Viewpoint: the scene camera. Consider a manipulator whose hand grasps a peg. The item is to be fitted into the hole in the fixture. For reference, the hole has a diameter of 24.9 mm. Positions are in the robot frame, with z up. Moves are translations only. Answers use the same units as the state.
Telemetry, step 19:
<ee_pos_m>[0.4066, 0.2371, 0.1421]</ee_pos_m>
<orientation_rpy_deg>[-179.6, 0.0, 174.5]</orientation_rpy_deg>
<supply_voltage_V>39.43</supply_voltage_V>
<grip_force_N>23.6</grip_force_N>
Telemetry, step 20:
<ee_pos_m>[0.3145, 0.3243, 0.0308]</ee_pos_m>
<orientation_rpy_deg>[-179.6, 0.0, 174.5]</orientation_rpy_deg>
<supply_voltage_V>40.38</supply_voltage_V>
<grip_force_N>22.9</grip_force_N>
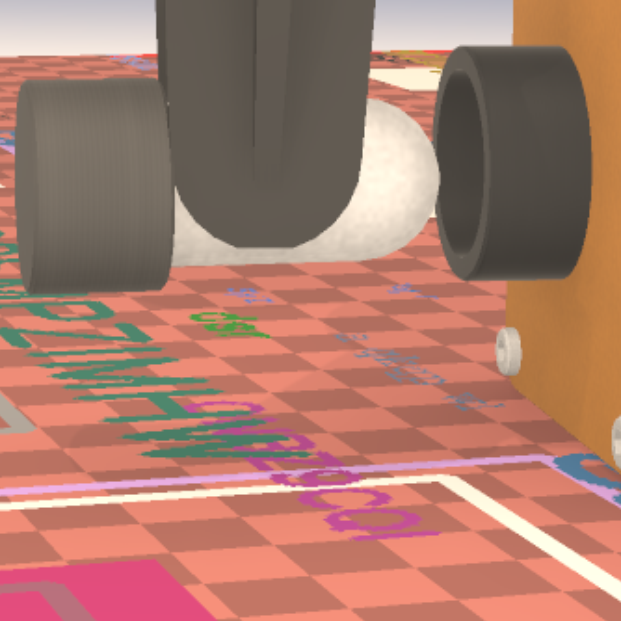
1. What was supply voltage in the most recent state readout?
40.38 V
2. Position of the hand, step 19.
[0.4066, 0.2371, 0.1421]
